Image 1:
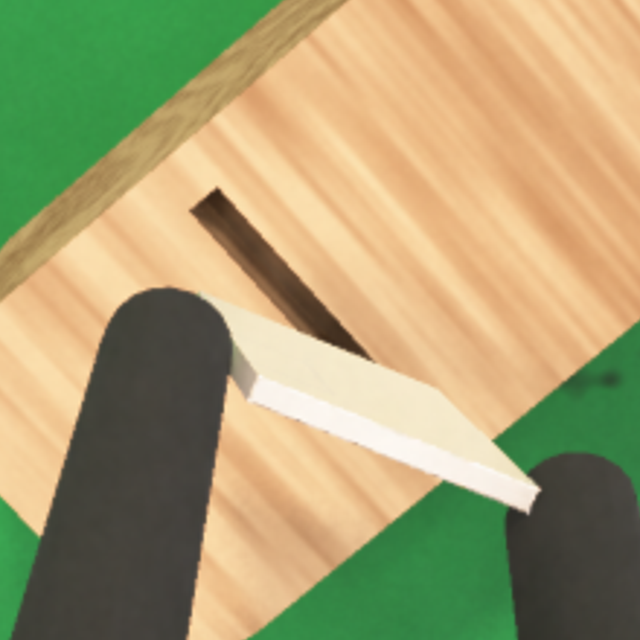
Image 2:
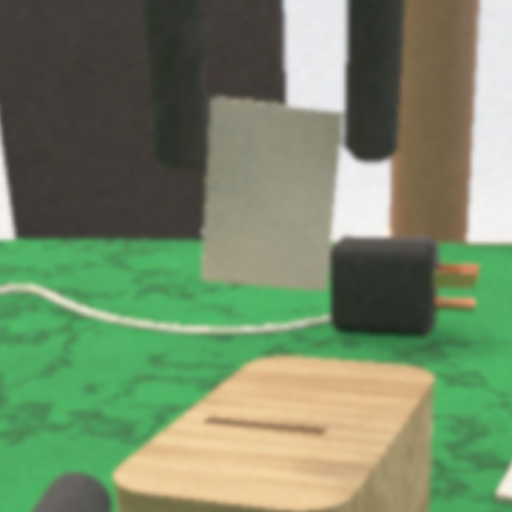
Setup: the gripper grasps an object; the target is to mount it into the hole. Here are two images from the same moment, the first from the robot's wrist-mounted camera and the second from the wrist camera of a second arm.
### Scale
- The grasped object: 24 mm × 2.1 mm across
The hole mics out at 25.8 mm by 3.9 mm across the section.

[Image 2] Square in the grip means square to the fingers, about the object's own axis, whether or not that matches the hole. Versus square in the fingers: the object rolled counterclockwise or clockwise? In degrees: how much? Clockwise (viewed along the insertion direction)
2° clockwise
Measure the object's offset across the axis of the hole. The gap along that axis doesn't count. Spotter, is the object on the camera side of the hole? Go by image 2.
No
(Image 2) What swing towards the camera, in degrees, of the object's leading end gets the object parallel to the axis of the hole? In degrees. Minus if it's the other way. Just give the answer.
-7
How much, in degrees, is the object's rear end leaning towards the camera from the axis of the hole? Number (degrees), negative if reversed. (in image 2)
-7
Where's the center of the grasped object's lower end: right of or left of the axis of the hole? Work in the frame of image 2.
Right
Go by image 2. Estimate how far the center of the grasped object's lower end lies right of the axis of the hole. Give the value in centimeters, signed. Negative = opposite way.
0.1
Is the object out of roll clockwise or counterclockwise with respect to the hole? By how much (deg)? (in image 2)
24° counterclockwise
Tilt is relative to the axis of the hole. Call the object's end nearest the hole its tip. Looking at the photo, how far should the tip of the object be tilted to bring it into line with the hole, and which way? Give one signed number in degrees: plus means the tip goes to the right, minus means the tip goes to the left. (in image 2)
7°
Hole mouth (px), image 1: (286, 291)
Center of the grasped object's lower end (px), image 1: (314, 350)
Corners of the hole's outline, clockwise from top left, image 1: (188, 210), (217, 186), (381, 369), (353, 392)
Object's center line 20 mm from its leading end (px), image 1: (362, 406)
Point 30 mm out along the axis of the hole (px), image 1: (293, 378)
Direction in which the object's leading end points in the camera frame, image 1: [-0.22, -0.22, 0.95]
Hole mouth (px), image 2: (264, 425)
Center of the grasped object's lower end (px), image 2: (264, 285)
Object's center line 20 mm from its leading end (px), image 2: (272, 174)
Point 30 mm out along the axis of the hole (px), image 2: (259, 274)
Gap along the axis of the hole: 2.7 cm
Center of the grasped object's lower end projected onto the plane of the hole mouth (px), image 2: (269, 421)
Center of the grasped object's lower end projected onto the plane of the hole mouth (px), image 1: (305, 274)
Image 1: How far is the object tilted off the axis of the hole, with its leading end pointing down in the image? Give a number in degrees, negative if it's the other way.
3
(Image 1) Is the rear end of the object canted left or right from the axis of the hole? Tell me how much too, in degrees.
9° right
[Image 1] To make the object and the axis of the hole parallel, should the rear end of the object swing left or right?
Left
